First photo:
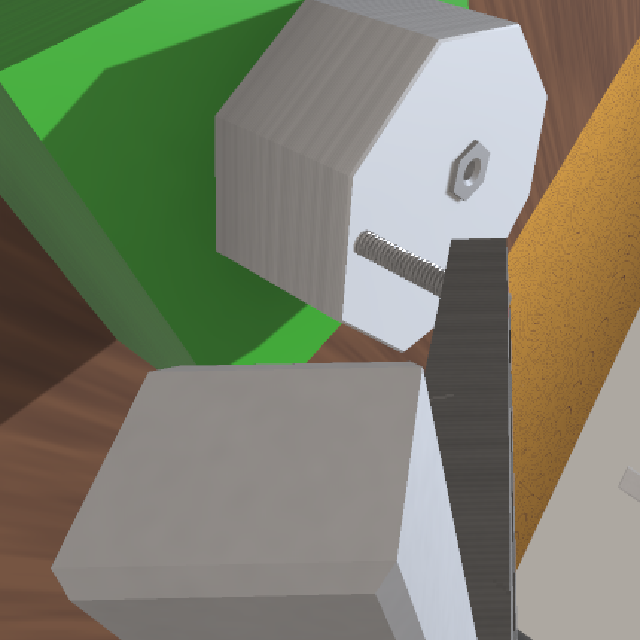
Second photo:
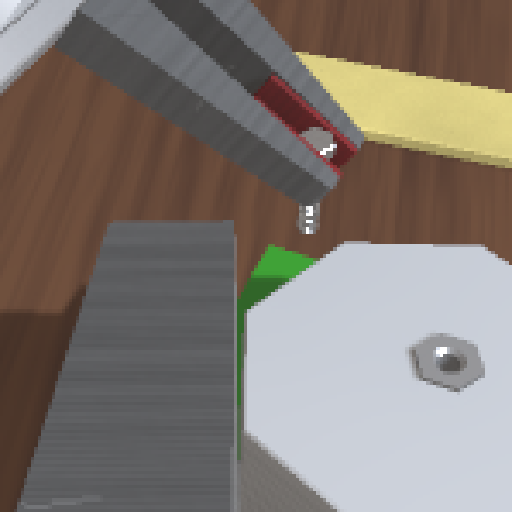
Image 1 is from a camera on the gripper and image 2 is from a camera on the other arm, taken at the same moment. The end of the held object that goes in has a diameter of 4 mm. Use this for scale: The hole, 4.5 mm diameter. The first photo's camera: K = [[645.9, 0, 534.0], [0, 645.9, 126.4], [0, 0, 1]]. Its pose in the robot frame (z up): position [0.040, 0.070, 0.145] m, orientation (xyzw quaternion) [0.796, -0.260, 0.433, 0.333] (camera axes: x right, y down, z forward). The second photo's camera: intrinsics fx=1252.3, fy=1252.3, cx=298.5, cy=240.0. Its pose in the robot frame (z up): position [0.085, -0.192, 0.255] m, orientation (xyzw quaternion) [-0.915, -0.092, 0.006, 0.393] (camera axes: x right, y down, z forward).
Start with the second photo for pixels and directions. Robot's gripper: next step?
Swing the held object's back end 7.1° away from the camera, pivoting on its tip. Shift the held object 30 mm right and 24 mm toward the camera. Then slide it straight in.
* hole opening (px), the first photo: (472, 171)
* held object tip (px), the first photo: (360, 241)
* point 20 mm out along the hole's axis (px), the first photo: (556, 205)
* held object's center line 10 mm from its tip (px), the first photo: (414, 269)
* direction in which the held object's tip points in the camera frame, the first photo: [-0.88, -0.37, 0.30]
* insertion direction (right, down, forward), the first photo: [-0.86, -0.31, 0.40]
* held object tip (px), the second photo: (307, 227)
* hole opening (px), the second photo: (449, 360)
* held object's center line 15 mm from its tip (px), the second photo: (312, 176)
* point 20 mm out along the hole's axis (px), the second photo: (466, 284)
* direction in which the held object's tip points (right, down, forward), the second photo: [-0.06, 0.63, 0.78]
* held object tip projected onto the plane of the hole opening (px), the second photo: (305, 245)
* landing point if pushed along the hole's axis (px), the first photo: (336, 229)
